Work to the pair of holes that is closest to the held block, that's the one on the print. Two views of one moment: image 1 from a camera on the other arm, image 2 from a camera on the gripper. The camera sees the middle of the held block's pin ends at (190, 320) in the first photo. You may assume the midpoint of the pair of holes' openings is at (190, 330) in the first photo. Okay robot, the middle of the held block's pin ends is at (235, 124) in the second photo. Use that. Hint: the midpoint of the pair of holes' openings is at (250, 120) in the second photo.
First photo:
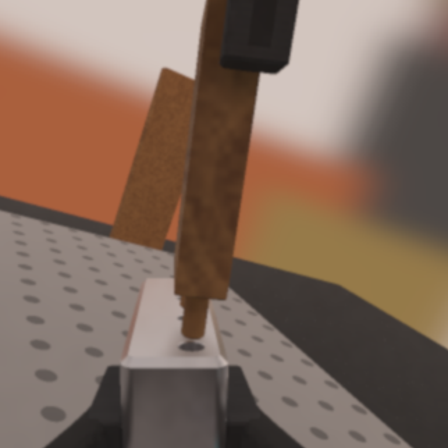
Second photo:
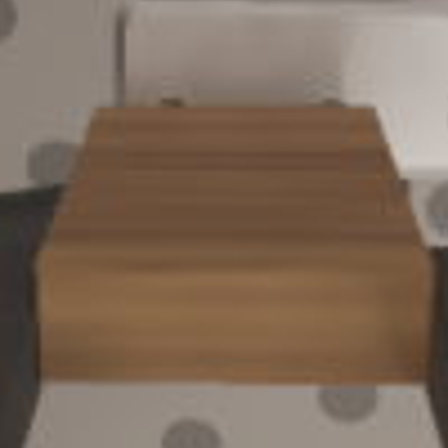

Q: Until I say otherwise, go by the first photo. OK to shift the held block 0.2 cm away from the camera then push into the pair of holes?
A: No. Tilt the held block's tail end 6° left, pivoting on its tip. Then make that move, and guide it straight in.
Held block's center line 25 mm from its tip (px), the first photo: (205, 209)
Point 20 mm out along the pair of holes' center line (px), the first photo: (190, 244)
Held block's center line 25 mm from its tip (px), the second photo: (234, 185)
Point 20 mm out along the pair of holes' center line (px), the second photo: (253, 146)
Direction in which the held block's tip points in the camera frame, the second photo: [0.01, -0.17, 0.99]
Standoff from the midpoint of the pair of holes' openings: 0.3 cm
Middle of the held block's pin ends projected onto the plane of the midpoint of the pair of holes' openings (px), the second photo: (235, 121)
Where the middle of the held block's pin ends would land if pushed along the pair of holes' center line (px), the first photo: (190, 333)
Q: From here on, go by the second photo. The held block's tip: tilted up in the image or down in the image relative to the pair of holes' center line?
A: Up
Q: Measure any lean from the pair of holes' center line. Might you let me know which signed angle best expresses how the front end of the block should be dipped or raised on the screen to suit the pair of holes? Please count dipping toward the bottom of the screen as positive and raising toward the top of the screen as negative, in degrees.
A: +6°
